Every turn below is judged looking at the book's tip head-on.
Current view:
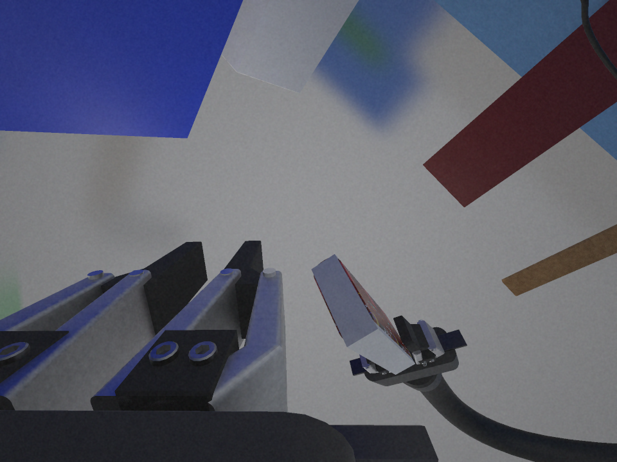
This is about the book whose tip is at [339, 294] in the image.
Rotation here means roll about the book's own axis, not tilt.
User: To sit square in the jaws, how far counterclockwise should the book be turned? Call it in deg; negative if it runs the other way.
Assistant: -13
